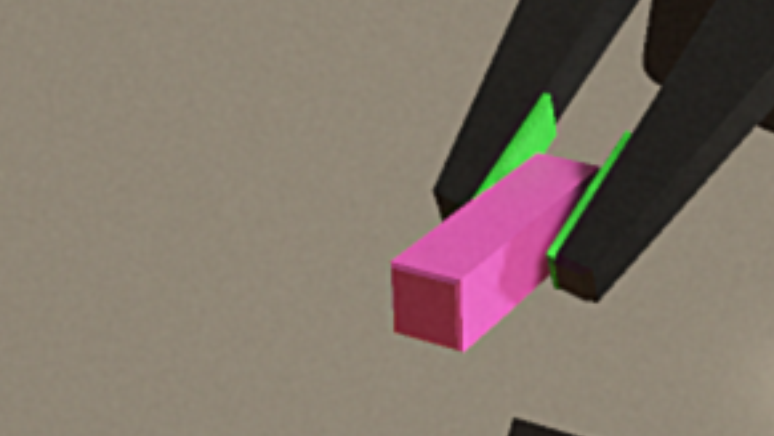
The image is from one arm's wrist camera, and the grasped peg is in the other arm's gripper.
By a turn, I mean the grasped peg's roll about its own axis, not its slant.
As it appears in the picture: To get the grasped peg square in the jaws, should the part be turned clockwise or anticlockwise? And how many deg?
14 deg clockwise
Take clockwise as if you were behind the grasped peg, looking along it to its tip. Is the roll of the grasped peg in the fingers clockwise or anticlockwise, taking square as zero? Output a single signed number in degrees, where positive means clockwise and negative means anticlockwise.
14
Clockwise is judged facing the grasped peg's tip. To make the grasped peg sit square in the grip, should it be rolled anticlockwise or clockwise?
clockwise
